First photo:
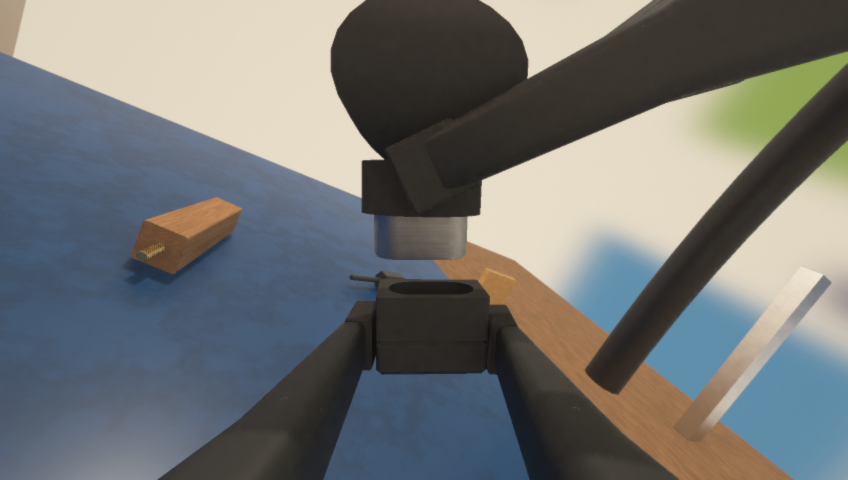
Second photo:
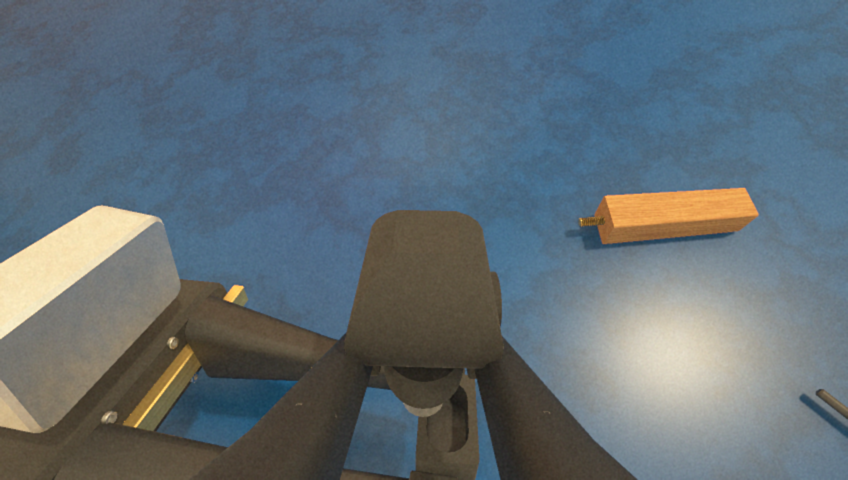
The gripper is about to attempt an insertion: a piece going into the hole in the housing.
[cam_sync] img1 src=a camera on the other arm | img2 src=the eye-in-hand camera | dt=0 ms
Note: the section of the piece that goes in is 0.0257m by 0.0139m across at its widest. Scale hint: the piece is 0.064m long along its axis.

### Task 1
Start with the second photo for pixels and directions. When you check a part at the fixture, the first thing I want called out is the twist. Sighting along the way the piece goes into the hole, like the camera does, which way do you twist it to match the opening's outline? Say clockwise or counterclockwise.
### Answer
clockwise
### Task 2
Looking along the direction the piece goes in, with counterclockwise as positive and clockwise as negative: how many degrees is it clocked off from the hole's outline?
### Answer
2°
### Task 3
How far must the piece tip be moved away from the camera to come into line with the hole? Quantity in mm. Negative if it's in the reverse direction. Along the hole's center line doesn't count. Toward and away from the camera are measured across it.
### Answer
-4
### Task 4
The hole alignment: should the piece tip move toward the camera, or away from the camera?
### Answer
toward
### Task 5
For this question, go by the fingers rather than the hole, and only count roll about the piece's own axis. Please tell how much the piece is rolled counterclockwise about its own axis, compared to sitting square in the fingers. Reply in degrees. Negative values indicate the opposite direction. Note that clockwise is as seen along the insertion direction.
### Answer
0
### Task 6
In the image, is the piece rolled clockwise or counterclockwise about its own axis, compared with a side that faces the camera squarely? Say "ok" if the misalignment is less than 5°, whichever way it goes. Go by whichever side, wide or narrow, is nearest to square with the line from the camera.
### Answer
ok
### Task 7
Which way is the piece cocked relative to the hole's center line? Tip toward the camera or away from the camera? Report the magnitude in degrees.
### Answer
0°
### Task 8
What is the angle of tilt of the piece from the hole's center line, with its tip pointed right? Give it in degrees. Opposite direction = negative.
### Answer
0
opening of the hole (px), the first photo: (431, 287)
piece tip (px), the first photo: (420, 255)
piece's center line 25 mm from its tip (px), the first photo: (422, 164)
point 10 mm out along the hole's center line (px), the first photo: (431, 256)
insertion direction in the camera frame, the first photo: [-0.02, 0.99, 0.15]
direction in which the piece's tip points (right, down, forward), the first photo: [-0.02, 0.99, 0.15]
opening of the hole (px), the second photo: (447, 413)
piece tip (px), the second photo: (423, 382)
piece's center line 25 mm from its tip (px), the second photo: (424, 335)
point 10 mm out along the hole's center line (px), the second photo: (449, 398)
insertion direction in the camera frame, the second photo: [-0.02, 0.81, 0.59]
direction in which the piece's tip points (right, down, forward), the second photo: [-0.01, 0.81, 0.59]
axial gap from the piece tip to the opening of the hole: 12 mm
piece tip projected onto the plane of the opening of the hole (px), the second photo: (423, 401)
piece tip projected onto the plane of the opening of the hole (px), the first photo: (419, 296)
